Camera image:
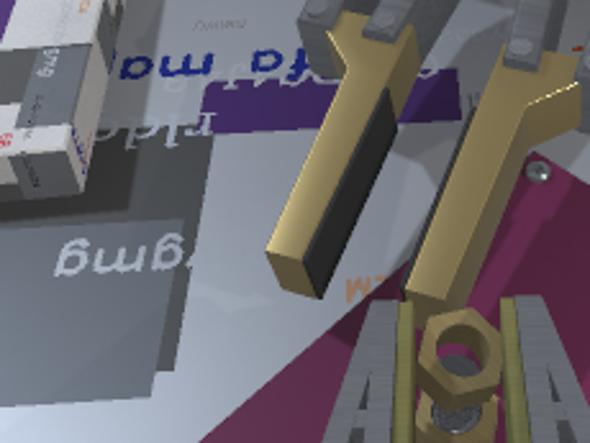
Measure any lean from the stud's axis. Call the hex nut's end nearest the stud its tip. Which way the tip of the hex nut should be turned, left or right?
It should be turned to the right.
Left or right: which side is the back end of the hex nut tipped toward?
Right
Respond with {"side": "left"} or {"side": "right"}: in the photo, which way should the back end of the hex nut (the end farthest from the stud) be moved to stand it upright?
{"side": "left"}
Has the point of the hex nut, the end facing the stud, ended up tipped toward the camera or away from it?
Away from it
